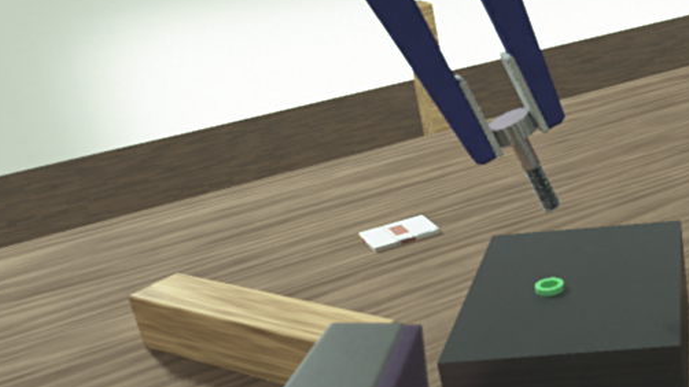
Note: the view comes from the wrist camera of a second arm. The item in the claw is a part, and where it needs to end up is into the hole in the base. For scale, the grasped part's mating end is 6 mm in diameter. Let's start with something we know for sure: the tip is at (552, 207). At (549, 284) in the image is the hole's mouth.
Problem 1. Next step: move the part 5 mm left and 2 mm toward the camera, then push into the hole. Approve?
No. Swing the part's rear end 17° right and 2° away from the camera, pivoting on its tip. Then make that move, and slide it straight in.
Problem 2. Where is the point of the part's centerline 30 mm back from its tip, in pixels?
(511, 126)
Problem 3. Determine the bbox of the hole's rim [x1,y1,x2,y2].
[539, 280, 558, 288]
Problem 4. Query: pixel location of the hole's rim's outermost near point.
(549, 288)
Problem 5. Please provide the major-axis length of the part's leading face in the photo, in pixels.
18 px
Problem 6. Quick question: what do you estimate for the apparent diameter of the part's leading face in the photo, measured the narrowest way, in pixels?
7 px
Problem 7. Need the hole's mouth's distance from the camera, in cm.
34.3 cm
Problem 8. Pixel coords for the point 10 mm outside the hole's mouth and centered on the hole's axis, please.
(544, 256)
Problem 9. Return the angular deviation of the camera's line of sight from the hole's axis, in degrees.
65°
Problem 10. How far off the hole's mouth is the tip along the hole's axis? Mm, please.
26 mm
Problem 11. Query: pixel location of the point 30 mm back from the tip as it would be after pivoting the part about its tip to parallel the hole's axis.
(539, 117)
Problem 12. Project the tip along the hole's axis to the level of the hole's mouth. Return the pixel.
(563, 279)
